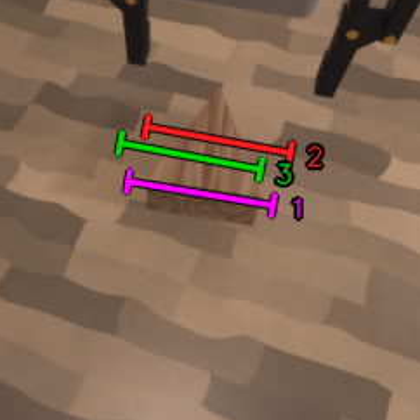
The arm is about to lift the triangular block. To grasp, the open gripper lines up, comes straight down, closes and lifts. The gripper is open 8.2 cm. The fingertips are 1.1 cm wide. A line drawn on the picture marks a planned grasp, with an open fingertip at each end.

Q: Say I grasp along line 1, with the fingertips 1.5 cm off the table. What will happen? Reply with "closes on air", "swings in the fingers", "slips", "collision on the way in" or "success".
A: success
